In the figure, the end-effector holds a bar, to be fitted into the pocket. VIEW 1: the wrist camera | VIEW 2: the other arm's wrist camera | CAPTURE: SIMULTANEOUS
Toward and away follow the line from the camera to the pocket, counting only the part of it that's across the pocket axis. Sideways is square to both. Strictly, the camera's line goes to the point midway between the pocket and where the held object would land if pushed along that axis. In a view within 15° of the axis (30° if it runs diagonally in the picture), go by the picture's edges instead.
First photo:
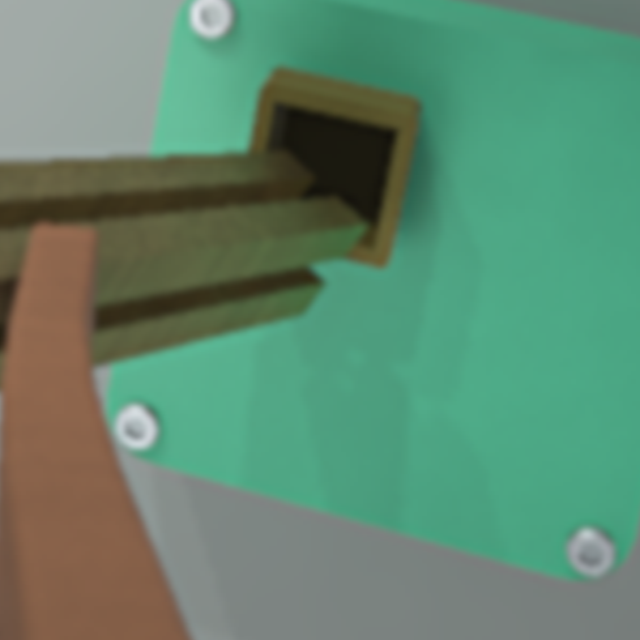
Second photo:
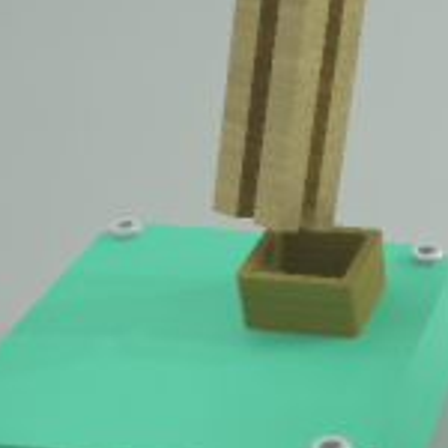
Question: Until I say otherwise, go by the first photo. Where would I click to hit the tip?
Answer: (293, 232)
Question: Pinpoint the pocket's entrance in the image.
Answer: (324, 175)
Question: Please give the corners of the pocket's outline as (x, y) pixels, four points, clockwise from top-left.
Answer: (274, 100), (398, 129), (374, 250), (251, 220)
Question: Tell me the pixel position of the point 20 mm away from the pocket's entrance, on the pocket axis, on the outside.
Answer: (305, 220)
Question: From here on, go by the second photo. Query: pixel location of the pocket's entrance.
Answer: (310, 252)
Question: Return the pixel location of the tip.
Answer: (273, 221)
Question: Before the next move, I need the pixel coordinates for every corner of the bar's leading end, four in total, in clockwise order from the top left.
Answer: (212, 210), (269, 211), (332, 230), (277, 231)
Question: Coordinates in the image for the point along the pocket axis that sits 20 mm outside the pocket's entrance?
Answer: (296, 144)
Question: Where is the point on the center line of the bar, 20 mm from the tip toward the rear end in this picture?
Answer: (288, 105)
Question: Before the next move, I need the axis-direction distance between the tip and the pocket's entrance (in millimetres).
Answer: 4.4
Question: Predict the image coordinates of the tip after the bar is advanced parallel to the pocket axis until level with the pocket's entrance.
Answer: (276, 243)
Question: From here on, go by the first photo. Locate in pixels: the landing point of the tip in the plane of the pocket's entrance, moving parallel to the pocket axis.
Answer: (298, 221)
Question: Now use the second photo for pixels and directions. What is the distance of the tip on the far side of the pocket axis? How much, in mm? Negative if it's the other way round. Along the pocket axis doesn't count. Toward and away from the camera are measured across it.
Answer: 4.7
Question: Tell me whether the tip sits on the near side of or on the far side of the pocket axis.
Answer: far side
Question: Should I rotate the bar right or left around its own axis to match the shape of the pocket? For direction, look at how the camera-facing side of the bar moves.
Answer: right
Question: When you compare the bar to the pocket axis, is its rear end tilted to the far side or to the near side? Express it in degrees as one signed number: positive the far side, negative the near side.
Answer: 17
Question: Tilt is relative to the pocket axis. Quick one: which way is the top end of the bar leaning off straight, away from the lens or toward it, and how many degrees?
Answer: Away from the lens, 17°
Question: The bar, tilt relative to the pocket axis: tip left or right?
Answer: left
